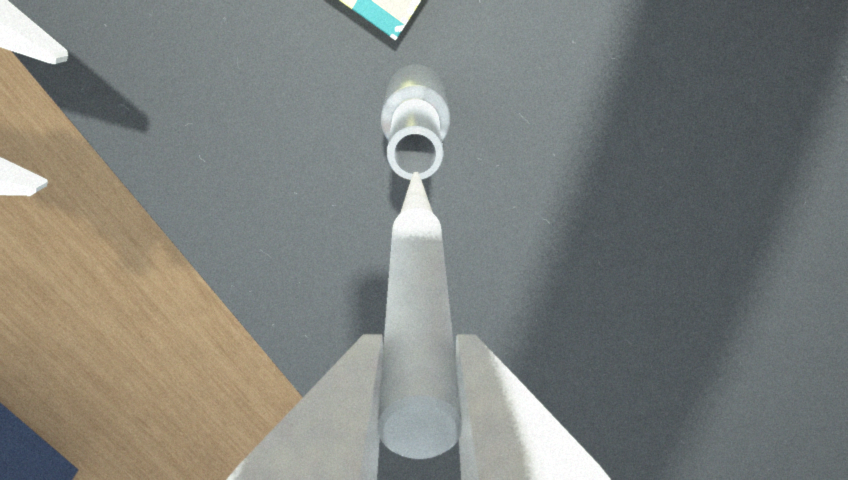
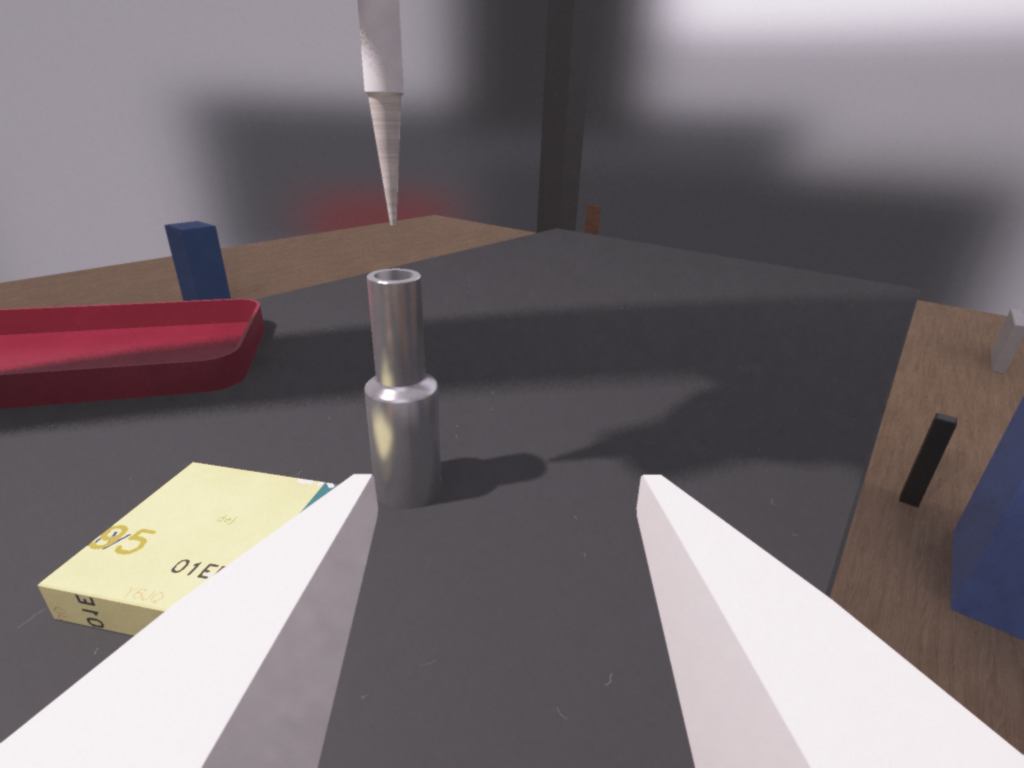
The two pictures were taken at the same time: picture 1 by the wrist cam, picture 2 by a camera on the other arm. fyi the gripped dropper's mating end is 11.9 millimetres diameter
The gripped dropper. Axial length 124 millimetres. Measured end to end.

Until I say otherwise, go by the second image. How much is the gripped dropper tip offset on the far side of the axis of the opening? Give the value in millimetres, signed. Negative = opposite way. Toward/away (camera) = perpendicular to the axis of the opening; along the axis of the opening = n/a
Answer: 0.6
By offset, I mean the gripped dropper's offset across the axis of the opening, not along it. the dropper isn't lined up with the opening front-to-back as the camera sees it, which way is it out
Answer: back, away from the camera
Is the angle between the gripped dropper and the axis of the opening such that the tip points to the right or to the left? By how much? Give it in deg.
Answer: 0 degrees
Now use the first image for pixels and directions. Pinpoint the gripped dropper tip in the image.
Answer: [415, 174]
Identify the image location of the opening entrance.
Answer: [415, 154]
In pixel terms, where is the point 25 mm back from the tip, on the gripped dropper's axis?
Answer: [416, 201]
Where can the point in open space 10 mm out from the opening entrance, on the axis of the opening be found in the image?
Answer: [415, 162]
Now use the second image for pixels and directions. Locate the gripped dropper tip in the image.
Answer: [393, 224]
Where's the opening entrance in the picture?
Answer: [394, 275]
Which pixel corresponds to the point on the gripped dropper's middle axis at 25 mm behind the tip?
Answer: [388, 157]
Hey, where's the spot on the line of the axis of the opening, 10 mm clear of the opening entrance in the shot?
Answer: [392, 251]
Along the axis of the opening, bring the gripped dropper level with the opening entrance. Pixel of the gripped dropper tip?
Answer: [396, 274]
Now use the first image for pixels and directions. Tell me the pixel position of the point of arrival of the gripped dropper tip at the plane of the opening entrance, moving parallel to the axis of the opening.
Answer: [416, 157]
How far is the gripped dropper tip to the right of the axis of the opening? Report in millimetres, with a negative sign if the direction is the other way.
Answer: 0.4
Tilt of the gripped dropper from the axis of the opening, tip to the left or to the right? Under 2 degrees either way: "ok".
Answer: ok
